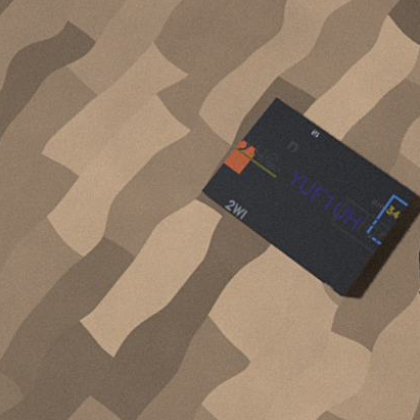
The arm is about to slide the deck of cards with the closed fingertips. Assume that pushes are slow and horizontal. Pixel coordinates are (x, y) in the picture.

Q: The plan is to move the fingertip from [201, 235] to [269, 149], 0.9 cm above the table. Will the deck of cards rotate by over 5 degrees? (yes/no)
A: yes
